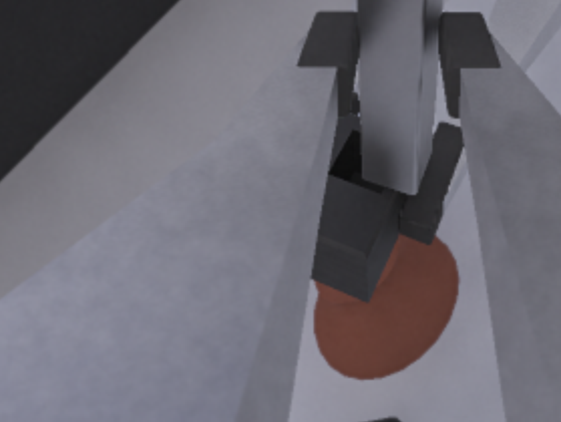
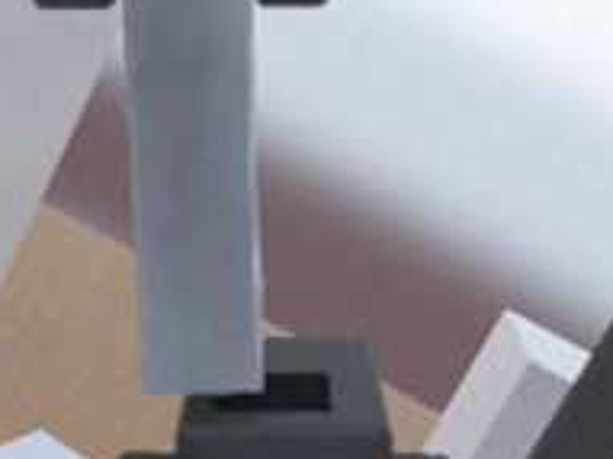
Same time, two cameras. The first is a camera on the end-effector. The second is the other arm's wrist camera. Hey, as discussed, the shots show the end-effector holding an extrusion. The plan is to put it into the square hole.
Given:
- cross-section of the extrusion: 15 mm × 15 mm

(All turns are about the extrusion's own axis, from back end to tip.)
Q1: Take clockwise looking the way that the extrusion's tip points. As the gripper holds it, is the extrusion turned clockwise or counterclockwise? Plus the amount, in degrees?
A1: clockwise, 19 deg
